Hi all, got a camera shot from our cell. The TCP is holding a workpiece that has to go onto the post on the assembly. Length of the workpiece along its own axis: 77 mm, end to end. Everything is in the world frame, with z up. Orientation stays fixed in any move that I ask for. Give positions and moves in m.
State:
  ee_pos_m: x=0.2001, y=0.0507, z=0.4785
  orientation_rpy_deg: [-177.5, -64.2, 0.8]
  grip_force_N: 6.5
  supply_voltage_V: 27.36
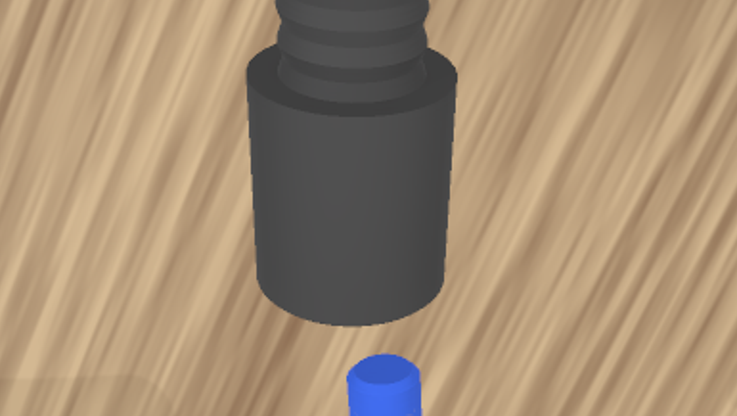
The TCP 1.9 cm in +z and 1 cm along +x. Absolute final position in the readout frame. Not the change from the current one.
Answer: x=0.2101, y=0.0507, z=0.4975
